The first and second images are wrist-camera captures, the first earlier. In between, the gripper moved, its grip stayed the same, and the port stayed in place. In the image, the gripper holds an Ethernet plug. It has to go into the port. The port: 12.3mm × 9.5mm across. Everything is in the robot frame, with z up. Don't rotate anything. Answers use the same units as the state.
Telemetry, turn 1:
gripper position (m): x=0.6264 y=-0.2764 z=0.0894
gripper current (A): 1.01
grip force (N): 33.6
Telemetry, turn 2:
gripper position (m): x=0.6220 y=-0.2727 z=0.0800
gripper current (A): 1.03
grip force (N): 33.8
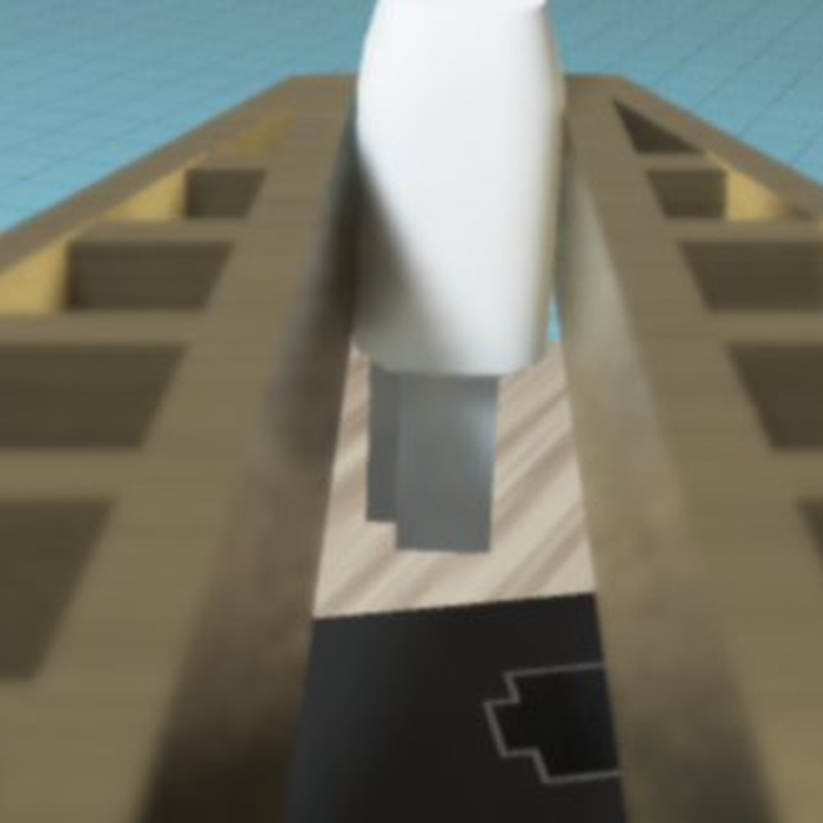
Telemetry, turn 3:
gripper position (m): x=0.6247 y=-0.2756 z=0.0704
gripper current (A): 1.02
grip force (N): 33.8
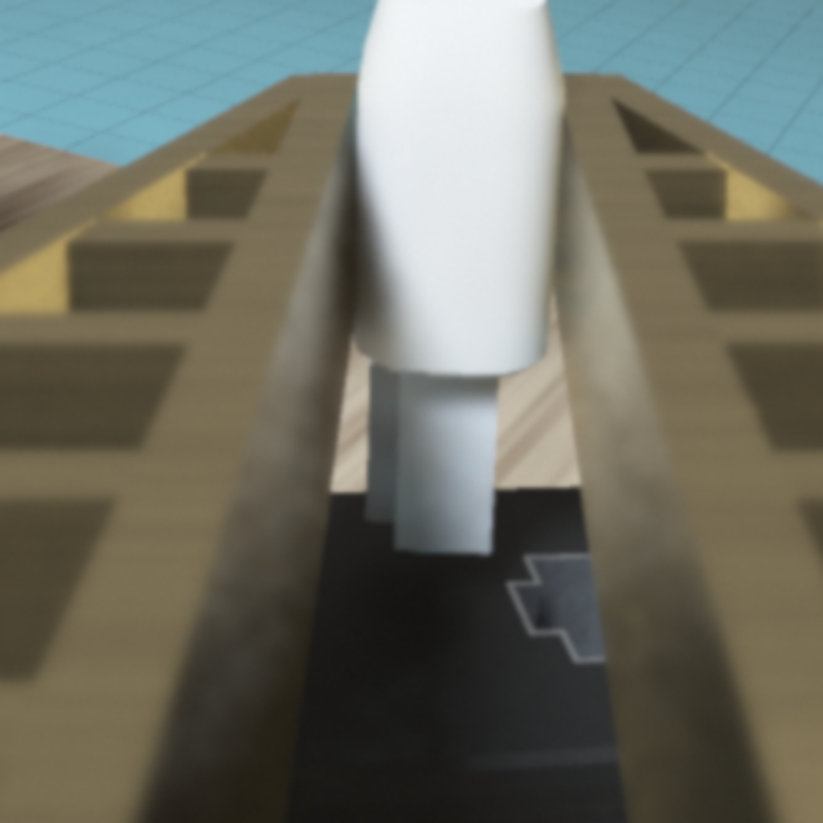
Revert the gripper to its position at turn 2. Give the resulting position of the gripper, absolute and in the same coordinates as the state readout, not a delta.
x=0.6220 y=-0.2727 z=0.0800
